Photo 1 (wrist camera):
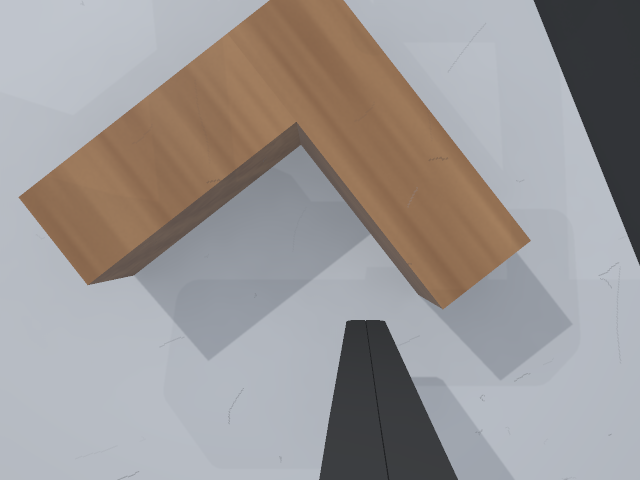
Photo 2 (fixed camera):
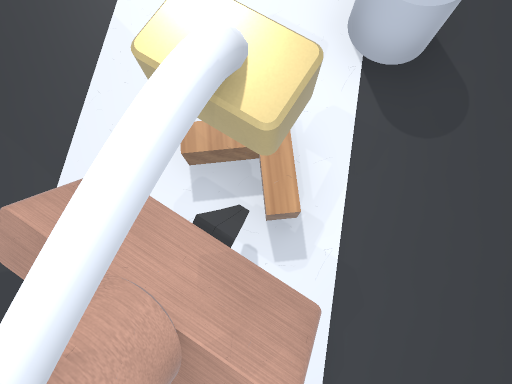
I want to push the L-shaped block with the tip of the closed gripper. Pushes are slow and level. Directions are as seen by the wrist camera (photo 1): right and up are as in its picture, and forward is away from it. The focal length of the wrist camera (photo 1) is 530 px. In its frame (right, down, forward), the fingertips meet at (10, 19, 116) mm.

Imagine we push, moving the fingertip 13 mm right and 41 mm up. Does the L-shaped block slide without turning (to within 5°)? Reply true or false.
false

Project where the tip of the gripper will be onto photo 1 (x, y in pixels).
(426, 138)
